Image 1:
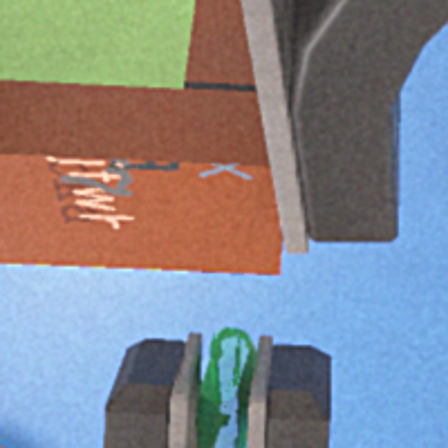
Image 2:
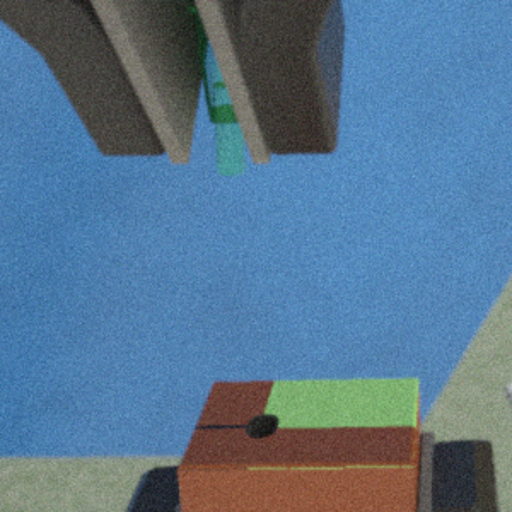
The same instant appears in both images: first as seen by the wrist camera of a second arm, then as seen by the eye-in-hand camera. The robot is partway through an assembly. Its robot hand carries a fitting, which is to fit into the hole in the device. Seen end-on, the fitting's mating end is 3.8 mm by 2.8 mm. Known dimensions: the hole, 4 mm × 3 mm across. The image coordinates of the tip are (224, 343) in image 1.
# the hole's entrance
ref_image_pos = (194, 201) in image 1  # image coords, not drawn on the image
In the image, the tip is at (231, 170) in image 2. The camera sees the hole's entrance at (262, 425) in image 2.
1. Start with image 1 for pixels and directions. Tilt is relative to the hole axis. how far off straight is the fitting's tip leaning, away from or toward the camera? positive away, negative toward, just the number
-4°
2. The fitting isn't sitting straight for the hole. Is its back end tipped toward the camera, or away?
Away
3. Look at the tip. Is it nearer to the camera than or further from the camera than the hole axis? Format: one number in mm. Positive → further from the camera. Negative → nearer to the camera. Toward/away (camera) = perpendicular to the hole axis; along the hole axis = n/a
0.9
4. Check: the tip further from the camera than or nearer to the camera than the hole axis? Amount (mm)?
Further, 0.9 mm
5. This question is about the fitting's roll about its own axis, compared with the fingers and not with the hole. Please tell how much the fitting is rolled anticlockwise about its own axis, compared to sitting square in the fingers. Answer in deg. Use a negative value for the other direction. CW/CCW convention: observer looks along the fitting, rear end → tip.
12
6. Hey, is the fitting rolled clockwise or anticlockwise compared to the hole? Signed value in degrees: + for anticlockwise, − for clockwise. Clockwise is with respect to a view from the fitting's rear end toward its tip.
12
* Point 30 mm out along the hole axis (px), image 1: (211, 358)
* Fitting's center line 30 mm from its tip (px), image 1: (230, 435)
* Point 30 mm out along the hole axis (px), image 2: (240, 164)
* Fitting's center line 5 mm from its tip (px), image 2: (229, 122)
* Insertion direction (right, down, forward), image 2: [0.03, 0.96, 0.27]
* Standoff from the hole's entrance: 28.9 mm
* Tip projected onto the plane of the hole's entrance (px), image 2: (253, 419)
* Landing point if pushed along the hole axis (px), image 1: (210, 189)
